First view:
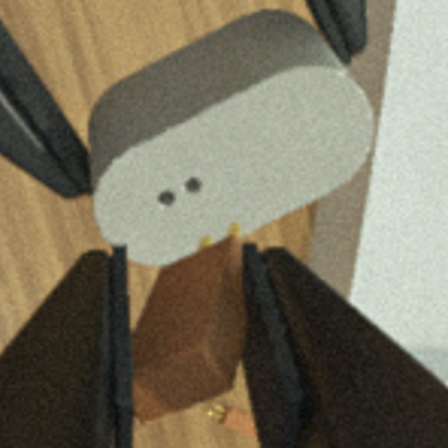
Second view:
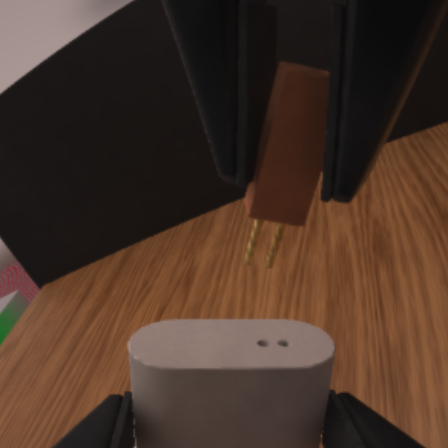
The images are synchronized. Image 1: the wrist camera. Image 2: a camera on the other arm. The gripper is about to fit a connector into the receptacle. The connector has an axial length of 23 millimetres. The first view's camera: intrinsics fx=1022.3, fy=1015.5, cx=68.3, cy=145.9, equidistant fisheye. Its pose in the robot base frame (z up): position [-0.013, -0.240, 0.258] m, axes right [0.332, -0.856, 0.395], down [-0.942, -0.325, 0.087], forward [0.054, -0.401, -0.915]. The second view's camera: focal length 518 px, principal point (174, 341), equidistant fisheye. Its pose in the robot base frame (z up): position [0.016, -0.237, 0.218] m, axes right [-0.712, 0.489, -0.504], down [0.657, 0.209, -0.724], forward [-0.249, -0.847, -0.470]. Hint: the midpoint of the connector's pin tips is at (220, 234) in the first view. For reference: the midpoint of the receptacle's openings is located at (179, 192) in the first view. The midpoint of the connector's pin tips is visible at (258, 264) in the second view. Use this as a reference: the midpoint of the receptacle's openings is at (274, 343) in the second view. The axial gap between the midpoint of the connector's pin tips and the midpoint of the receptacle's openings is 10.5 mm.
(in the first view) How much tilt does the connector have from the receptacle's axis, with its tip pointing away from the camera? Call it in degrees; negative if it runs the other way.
11

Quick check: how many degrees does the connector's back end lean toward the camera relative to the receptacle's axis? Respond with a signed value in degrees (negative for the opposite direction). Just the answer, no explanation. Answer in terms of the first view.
11

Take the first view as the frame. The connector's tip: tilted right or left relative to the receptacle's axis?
right

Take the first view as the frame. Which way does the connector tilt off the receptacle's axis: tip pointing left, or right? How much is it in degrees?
right, 13°

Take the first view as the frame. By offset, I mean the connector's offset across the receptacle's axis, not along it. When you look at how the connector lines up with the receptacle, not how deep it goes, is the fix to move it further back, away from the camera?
Yes

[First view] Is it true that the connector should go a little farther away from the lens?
Yes

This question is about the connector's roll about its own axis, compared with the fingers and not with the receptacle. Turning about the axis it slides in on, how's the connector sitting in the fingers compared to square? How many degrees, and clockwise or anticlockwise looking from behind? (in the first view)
31 degrees anticlockwise

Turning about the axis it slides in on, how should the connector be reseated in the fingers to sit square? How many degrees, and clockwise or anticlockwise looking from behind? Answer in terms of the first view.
31 degrees clockwise

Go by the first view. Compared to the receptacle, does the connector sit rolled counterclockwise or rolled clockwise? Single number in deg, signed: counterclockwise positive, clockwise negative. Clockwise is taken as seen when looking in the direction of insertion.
3

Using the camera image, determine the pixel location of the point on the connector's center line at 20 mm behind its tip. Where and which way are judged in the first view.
(178, 364)

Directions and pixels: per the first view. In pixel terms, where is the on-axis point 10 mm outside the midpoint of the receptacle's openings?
(193, 251)

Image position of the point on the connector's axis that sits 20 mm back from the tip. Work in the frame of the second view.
(307, 96)

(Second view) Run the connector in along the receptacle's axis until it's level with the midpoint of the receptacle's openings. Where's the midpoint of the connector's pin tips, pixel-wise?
(253, 345)

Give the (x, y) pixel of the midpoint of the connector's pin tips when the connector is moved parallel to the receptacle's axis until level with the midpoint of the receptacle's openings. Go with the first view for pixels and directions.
(202, 174)

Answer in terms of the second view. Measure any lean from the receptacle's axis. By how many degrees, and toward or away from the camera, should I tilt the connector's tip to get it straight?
11 degrees, toward the camera.
